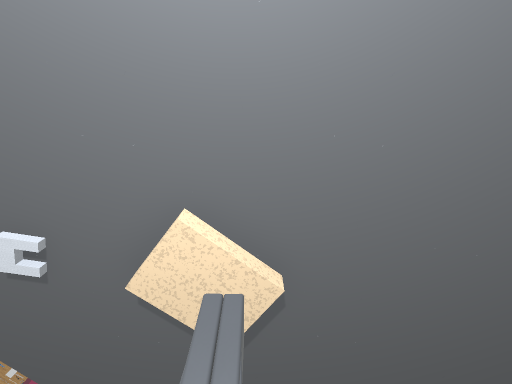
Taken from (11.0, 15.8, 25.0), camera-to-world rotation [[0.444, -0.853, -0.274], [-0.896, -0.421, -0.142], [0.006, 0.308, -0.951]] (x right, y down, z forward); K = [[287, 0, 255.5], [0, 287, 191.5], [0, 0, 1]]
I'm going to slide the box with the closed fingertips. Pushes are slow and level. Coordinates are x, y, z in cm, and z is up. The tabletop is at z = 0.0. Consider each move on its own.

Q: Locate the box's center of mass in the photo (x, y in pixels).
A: (206, 281)

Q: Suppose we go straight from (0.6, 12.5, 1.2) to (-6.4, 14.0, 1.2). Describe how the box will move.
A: It slides, and turns counterclockwise by about 25° (seen from above).

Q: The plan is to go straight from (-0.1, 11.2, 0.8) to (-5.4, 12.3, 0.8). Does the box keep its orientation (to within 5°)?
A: Yes

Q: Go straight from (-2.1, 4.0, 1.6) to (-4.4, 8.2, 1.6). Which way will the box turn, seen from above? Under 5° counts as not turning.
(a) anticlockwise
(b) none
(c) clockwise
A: b

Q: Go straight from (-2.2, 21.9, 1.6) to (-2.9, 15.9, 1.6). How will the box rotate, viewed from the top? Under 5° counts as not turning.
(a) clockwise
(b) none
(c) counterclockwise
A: a

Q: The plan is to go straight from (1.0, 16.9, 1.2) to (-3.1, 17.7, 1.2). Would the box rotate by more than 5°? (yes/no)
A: yes

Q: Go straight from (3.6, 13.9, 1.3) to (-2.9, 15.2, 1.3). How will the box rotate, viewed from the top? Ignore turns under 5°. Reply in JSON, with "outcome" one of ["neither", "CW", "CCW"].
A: {"outcome": "CCW"}

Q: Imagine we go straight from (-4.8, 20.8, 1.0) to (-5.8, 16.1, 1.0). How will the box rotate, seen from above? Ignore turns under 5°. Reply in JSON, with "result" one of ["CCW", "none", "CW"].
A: {"result": "none"}

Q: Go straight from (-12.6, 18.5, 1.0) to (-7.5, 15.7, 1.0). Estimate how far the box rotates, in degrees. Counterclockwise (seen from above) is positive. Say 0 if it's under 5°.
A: -18

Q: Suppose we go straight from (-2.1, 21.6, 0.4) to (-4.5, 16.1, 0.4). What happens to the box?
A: It slides along with almost no turn.

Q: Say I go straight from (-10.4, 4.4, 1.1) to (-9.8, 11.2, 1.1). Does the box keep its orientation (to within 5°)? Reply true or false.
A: false
